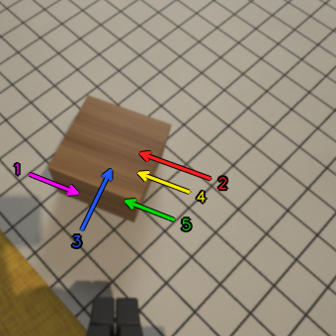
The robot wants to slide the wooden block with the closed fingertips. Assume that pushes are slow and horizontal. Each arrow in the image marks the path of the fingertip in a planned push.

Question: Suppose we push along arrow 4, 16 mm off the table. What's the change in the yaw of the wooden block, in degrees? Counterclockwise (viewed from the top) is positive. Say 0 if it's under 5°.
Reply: 0
